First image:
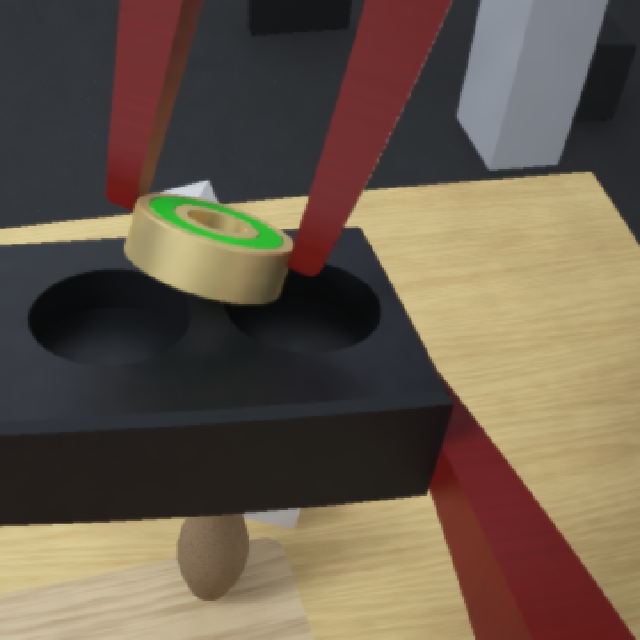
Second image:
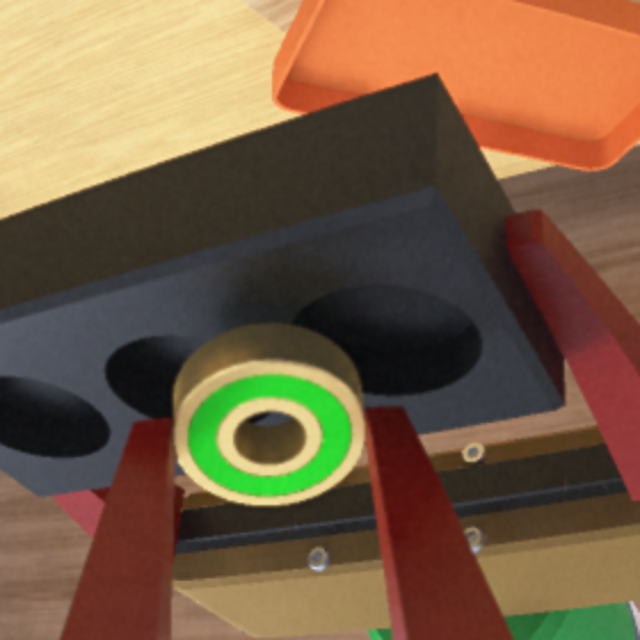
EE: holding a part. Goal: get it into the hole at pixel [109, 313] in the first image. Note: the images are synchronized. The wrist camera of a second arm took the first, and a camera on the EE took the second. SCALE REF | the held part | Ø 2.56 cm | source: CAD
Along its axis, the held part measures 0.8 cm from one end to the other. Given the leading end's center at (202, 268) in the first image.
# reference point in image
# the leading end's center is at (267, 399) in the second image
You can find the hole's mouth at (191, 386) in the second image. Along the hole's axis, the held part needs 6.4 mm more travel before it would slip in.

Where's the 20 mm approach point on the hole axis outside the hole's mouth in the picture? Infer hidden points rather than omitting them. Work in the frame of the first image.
(103, 203)
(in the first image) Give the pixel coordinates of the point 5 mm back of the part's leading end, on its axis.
(211, 239)
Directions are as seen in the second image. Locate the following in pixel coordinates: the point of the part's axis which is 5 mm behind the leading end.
(269, 423)
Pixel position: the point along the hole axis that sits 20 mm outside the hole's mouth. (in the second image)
(168, 507)
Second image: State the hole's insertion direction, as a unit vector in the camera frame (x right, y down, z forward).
[0.13, -0.82, 0.55]
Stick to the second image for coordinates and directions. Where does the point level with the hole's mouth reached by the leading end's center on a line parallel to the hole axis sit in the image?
(273, 360)
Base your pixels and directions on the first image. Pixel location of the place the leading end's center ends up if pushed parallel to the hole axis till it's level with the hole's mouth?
(201, 301)
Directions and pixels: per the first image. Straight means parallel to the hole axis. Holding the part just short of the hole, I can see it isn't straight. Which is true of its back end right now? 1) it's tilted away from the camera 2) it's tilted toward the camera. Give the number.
1
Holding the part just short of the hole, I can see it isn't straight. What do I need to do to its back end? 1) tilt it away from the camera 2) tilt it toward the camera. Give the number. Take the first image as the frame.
2
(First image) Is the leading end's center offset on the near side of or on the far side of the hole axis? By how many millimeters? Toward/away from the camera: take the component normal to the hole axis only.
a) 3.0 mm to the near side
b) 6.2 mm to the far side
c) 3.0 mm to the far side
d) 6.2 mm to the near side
c
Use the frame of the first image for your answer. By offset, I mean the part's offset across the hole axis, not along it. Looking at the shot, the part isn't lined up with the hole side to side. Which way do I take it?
Left
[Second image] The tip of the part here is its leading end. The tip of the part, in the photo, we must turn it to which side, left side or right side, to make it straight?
right
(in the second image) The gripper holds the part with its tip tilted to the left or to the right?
The tip is tilted to the left.
